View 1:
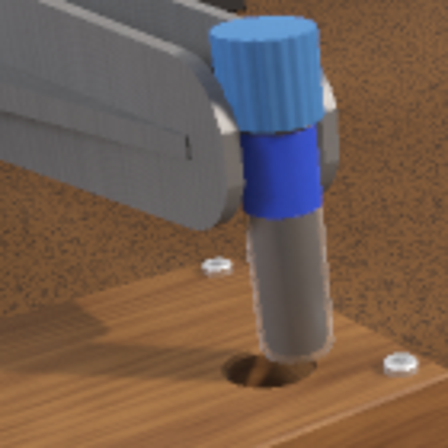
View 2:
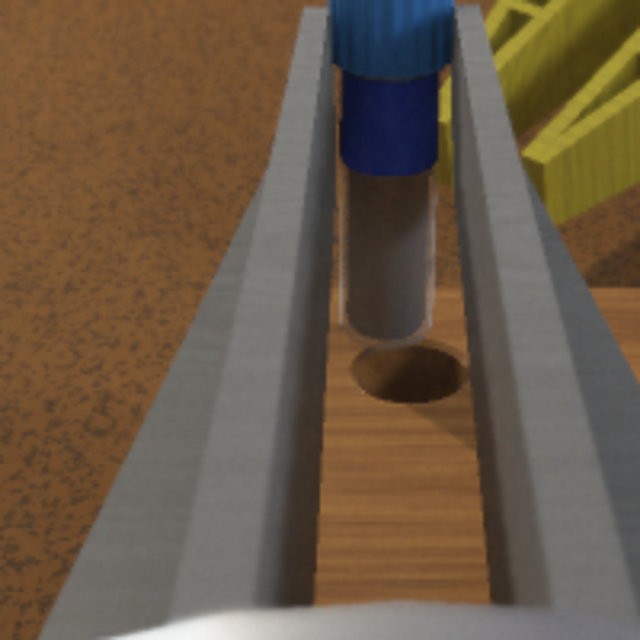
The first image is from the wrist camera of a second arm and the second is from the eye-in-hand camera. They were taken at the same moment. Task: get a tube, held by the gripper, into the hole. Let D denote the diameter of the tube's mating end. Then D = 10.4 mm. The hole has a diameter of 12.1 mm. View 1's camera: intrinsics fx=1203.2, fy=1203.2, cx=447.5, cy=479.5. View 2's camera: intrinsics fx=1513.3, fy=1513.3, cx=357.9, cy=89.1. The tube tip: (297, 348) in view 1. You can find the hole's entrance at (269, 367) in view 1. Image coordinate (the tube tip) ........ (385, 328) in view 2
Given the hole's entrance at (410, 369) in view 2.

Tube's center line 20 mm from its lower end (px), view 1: (282, 211)
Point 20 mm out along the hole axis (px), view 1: (256, 231)
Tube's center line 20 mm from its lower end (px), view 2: (388, 165)
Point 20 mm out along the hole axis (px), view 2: (408, 207)
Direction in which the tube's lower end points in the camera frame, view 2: [-0.01, 0.93, 0.37]
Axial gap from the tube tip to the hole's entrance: 3.2 mm
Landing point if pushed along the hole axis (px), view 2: (386, 352)
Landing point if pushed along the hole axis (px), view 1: (299, 369)

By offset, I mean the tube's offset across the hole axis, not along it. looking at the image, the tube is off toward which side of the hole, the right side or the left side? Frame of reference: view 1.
the right side

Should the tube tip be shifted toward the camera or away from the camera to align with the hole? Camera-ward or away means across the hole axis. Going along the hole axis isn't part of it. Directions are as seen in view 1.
Away

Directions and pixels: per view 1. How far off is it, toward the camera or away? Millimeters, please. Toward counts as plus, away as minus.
+1.5 mm

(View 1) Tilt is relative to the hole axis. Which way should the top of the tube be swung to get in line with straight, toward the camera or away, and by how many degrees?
Away from the camera, 2°

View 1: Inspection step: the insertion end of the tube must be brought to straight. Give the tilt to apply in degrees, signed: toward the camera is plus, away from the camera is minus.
2°
